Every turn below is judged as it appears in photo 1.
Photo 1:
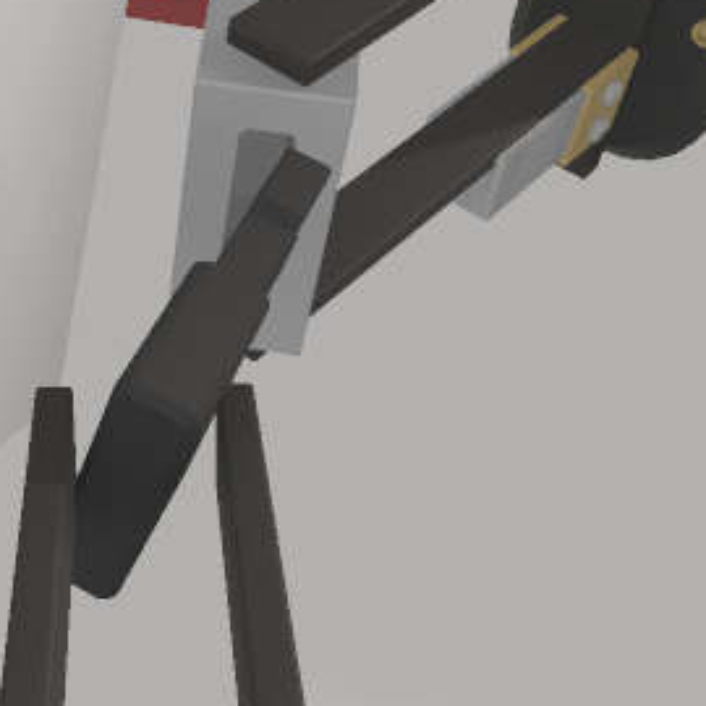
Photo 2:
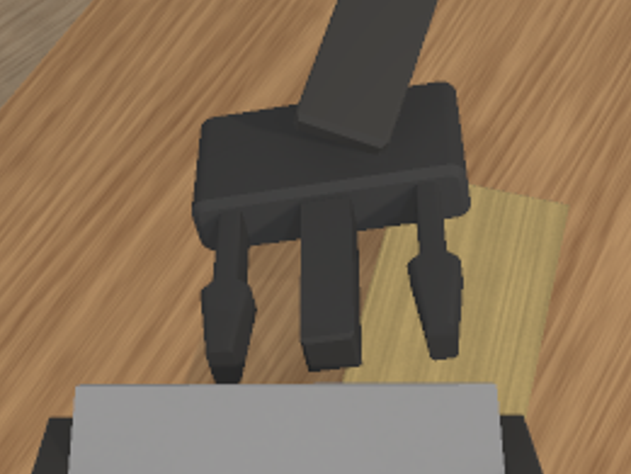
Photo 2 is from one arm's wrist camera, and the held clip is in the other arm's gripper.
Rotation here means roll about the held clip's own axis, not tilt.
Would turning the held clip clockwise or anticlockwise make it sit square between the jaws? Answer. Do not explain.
Anticlockwise
